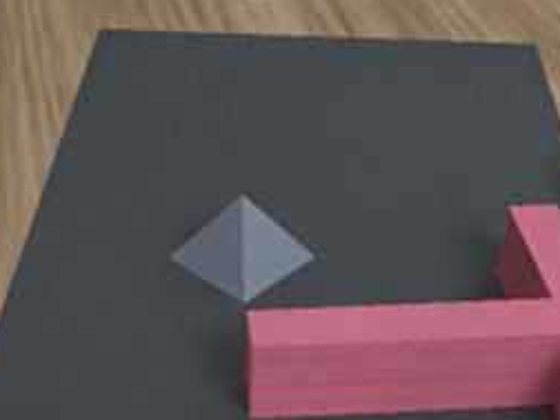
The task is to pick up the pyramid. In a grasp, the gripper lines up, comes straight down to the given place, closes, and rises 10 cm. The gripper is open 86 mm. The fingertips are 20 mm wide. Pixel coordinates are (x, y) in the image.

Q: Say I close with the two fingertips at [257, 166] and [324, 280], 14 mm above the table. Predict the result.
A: It slips out of the fingers as they lift.
